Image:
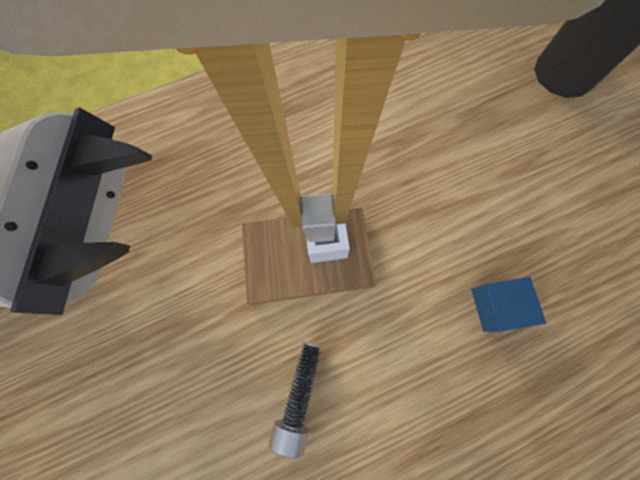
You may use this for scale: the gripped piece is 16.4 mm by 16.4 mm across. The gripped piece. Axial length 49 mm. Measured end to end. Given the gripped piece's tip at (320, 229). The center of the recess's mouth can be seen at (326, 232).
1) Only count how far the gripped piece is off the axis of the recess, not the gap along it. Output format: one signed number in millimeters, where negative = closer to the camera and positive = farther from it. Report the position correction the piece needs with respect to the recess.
3.4
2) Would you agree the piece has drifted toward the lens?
Yes
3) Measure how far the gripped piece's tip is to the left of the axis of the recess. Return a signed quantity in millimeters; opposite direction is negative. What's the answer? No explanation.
3.8
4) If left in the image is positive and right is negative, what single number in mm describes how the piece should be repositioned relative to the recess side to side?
-3.8 mm
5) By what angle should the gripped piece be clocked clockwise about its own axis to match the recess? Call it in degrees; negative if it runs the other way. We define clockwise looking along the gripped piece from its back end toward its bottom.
-3.7
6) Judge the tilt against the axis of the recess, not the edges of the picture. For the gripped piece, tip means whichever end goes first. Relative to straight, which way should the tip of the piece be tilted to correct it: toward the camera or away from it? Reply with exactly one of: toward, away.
toward
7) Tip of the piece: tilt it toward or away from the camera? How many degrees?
Toward, 7.3°
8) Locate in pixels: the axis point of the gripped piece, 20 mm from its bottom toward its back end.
(319, 222)
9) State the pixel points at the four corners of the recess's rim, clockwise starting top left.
(312, 222), (336, 218), (340, 242), (315, 245)
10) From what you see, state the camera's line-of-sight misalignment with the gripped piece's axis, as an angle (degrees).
11.1
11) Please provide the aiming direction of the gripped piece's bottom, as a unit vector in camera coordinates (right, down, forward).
[0.00, 0.15, 0.99]
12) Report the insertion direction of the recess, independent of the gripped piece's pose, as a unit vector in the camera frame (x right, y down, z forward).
[0.01, 0.27, 0.96]
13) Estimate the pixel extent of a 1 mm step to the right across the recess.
1.4
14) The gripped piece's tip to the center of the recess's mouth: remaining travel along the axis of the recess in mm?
17.8 mm
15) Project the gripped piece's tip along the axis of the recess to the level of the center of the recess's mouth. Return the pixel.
(321, 237)
